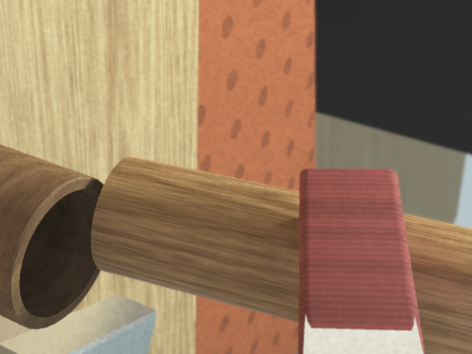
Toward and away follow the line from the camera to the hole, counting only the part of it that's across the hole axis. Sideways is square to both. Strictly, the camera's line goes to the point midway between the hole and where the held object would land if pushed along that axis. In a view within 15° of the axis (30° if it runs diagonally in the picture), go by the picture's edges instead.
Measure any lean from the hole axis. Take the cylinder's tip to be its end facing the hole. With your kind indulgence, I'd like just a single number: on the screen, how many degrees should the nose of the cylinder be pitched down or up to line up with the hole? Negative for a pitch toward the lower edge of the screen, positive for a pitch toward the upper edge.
+7°
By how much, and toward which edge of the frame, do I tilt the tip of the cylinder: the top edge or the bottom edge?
7° toward the top edge
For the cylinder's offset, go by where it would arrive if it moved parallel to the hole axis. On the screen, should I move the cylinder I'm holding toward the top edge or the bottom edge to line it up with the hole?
bottom
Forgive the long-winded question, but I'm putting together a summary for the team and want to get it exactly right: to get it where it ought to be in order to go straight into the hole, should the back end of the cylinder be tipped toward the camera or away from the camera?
Toward
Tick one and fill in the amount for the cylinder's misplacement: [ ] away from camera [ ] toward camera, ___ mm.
Away from camera, 7.3 mm
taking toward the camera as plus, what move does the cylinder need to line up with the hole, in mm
+7.3 mm
